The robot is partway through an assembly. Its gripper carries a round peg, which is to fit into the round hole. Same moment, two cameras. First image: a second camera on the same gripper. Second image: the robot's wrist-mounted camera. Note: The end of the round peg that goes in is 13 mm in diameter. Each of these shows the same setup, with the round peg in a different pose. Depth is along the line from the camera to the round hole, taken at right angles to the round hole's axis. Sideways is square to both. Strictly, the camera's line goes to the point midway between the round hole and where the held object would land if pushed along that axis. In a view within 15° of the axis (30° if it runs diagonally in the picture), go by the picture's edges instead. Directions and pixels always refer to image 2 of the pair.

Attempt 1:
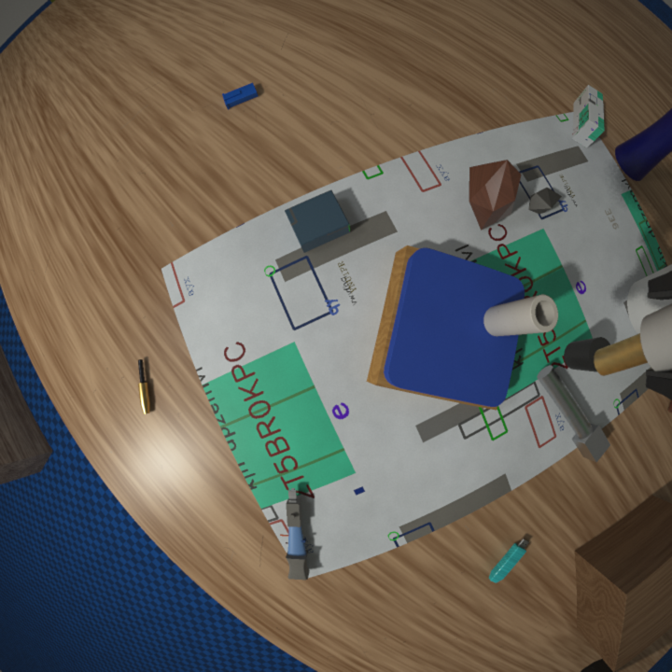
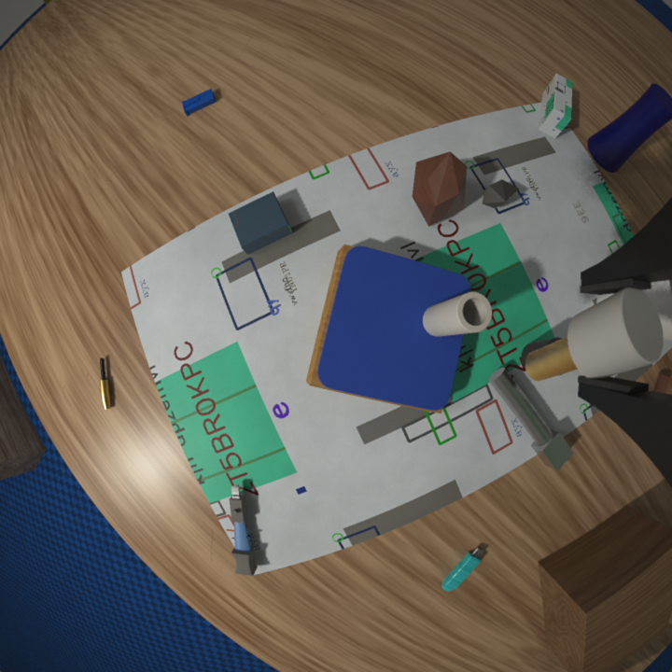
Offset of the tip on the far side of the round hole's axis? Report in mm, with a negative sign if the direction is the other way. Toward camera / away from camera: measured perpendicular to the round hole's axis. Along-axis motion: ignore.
+17
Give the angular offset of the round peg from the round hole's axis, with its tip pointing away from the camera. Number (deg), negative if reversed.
-3
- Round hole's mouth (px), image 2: [475, 311]
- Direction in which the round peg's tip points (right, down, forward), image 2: [-0.11, 0.29, 0.95]
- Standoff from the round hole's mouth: 24 mm

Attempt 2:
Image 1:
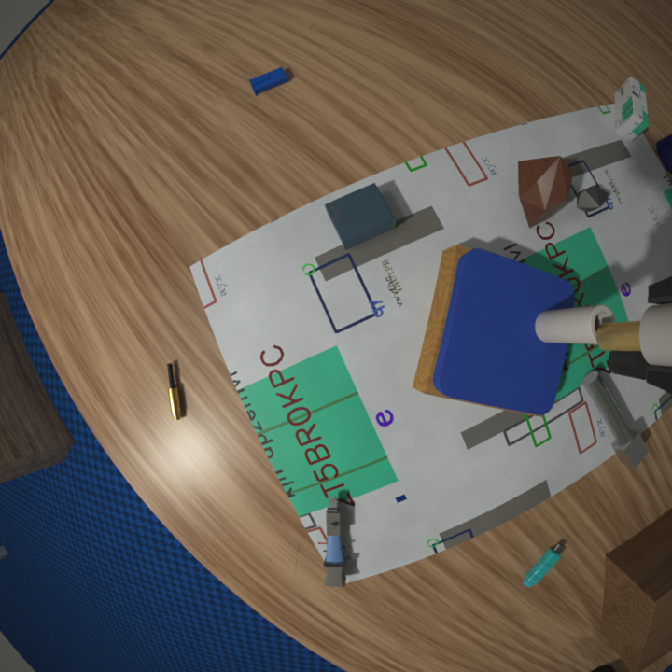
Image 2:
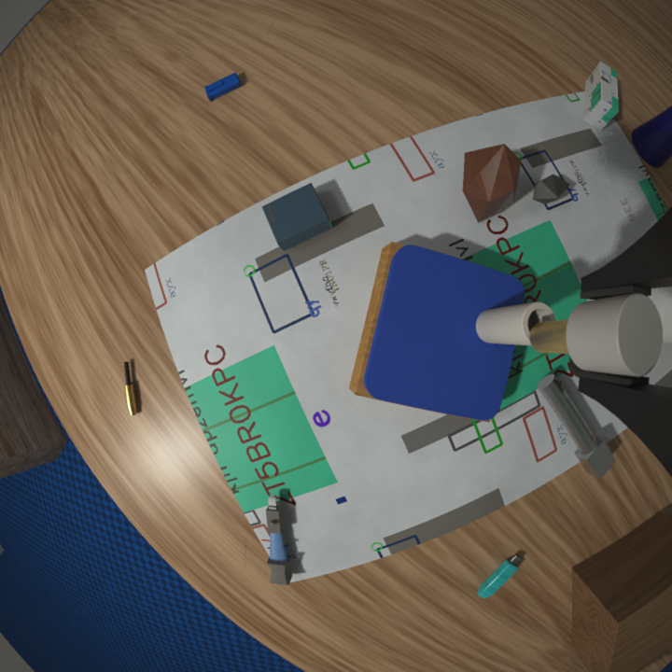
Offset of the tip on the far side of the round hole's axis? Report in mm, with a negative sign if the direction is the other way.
0
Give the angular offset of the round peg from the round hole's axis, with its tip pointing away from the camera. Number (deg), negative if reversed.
+1
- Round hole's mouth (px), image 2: [539, 323]
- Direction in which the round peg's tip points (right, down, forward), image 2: [-0.01, 0.03, 1.00]
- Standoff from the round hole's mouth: 2 mm

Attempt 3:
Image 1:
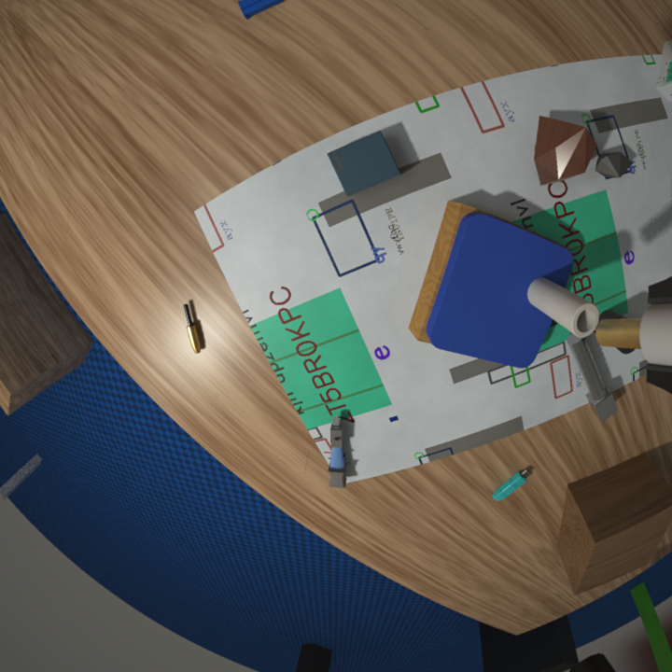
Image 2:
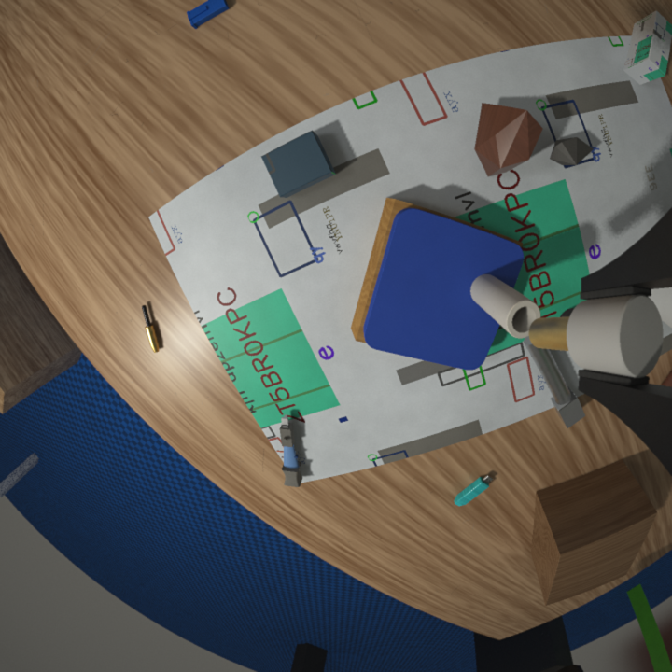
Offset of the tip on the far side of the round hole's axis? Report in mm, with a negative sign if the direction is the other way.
0
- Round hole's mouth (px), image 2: [524, 319]
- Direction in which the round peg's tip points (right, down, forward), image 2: [-0.02, -0.01, 1.00]
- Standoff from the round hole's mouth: 16 mm

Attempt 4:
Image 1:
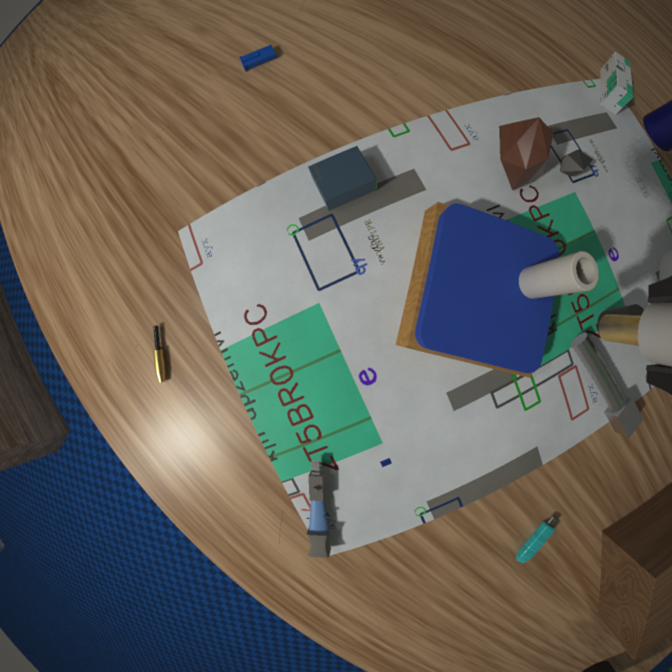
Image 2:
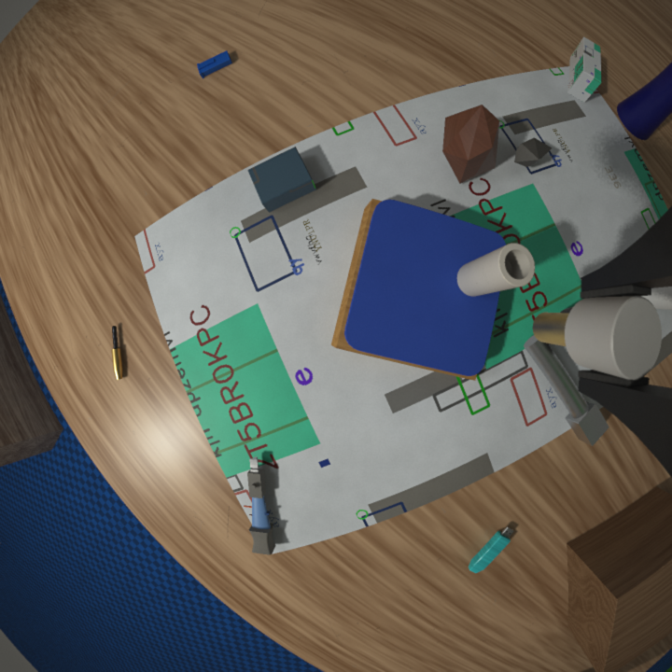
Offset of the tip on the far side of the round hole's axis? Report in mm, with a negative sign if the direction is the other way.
+8
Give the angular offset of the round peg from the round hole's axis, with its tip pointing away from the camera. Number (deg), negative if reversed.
+5
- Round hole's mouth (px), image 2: [517, 264]
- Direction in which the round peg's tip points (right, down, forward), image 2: [0.05, -0.07, 1.00]
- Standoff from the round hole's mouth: 3 mm
